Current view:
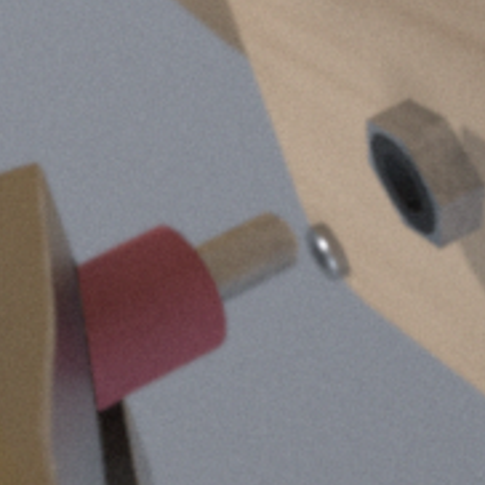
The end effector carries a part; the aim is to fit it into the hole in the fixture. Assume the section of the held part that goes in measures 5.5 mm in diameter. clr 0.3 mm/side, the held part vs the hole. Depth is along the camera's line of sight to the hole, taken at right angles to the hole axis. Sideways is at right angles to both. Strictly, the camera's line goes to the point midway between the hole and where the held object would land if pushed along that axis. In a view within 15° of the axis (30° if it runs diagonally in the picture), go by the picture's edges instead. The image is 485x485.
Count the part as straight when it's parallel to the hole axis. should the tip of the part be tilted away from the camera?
no

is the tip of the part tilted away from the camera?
yes

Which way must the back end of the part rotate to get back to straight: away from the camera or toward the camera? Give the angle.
Away from the camera, 12°
